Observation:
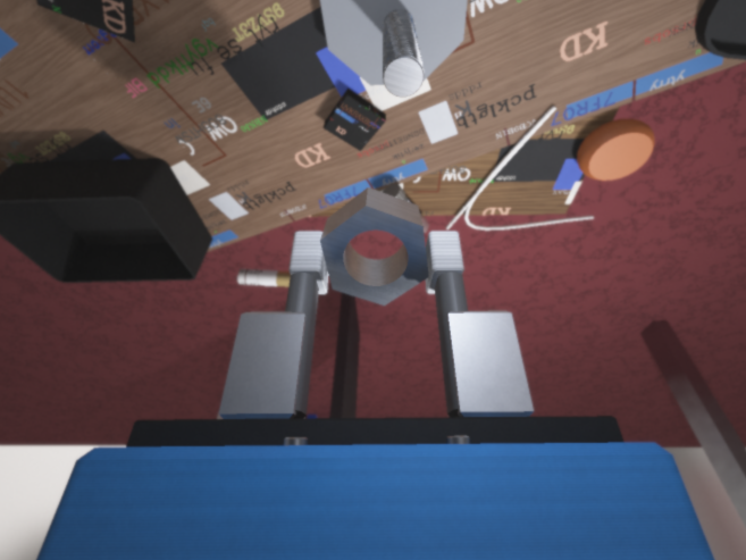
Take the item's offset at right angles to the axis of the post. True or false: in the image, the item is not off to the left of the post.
False
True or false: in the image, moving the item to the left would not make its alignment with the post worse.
False
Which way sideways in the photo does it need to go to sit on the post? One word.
right
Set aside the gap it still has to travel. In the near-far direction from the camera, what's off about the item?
It's too far from the camera.
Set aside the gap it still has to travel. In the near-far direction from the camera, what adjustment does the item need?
Move it nearer the camera.
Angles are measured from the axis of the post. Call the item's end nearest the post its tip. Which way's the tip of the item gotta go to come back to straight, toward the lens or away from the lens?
Toward
